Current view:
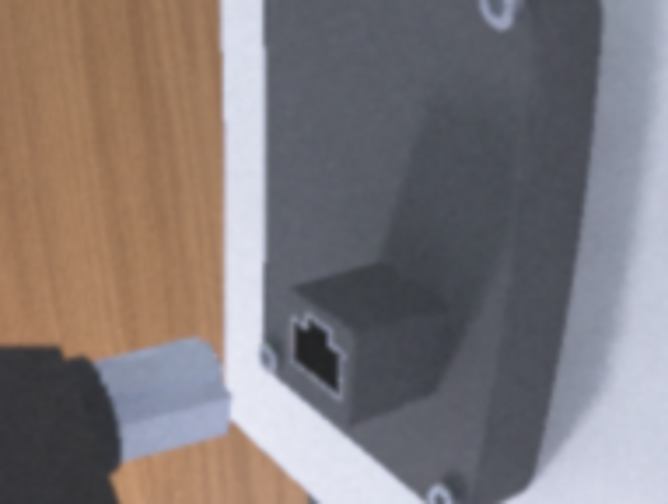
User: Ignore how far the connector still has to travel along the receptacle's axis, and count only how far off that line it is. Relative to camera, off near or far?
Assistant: Near
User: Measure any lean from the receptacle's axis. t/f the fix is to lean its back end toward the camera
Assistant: true
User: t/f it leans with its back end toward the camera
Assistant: false
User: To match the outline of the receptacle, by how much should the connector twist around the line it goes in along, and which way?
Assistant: Anticlockwise, 13°.
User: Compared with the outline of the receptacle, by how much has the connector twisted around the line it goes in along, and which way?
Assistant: Clockwise, 13°.
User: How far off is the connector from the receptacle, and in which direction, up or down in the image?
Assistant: 0.9 mm up
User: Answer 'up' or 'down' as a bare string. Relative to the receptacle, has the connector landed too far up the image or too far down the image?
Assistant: up
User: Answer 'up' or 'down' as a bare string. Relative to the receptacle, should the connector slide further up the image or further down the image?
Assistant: down
